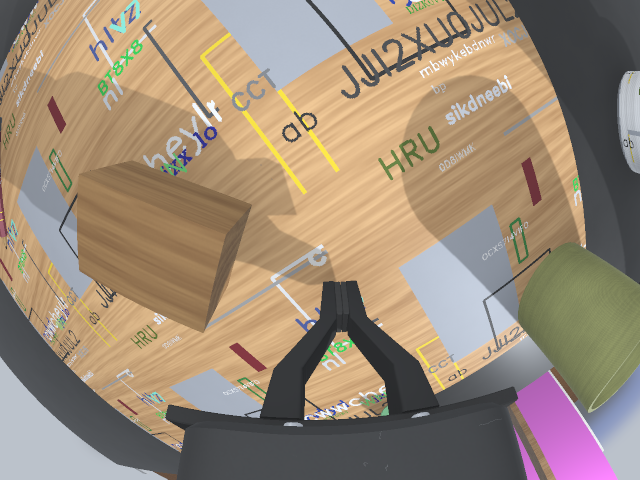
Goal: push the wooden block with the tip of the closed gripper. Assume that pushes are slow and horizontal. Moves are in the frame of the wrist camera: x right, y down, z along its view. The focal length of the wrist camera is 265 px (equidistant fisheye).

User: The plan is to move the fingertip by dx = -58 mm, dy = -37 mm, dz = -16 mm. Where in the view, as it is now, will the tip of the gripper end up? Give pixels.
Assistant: [206, 210]

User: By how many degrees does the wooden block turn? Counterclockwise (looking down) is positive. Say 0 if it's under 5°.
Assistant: 14
